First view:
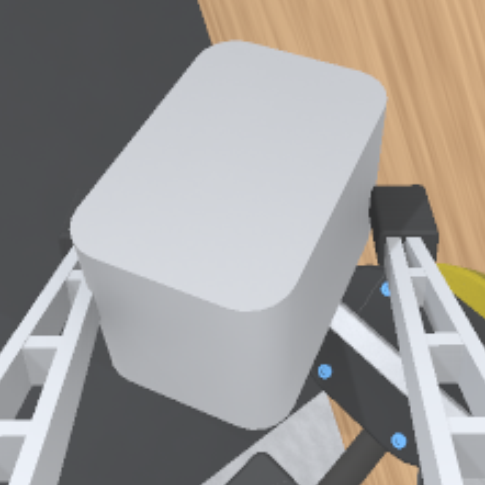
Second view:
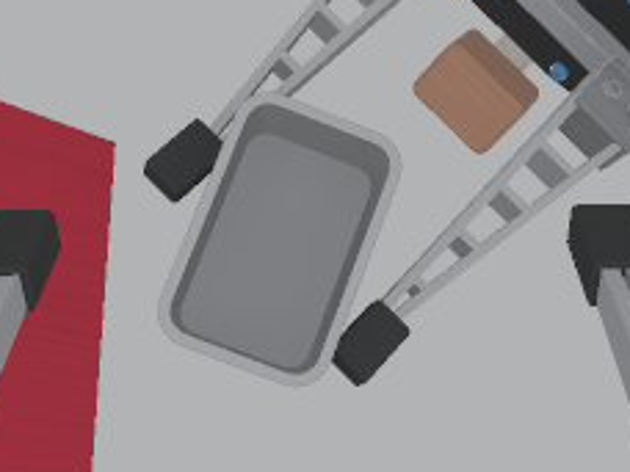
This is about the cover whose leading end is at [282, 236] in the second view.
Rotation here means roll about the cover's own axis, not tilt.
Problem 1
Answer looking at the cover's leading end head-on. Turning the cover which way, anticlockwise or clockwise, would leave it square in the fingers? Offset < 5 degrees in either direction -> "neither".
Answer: clockwise
